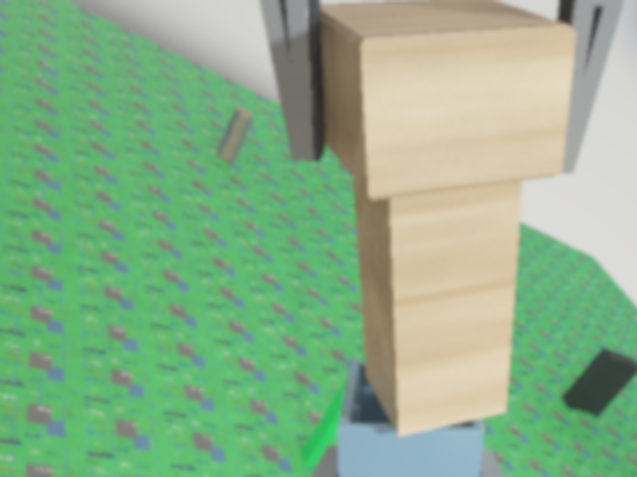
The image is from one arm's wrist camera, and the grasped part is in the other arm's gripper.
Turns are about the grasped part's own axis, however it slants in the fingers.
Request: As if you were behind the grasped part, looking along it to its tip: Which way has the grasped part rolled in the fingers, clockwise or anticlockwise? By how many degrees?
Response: Anticlockwise, 20 degrees
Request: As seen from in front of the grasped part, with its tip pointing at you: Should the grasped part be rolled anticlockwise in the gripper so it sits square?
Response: Yes
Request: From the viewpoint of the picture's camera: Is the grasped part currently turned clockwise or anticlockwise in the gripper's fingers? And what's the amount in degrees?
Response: Anticlockwise, 20 degrees
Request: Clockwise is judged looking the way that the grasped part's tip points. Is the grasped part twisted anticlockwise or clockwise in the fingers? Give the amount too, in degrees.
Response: Anticlockwise, 20 degrees
